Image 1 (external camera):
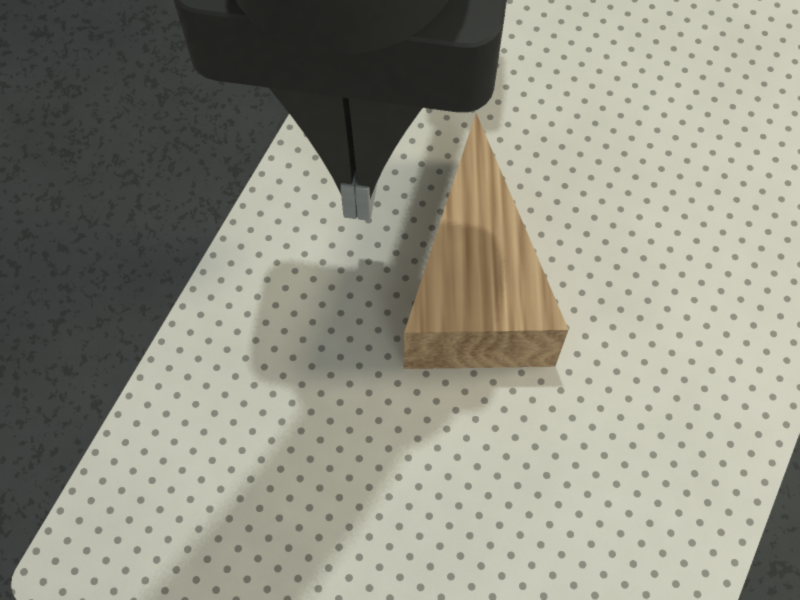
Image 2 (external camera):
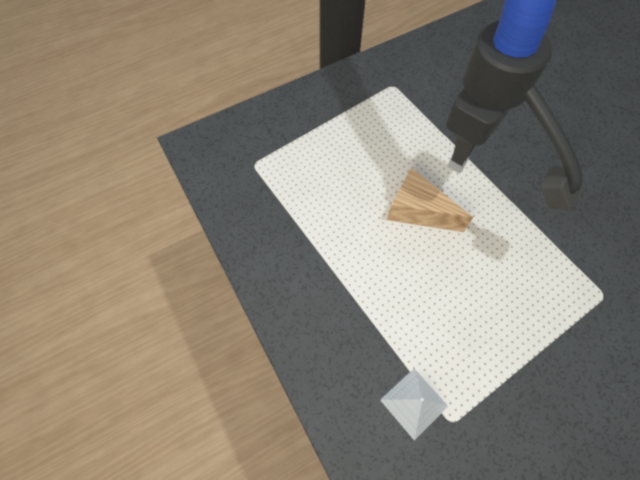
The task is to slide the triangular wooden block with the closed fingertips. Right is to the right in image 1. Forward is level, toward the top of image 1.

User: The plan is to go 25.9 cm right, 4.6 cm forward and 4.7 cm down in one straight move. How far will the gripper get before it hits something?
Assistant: All the way
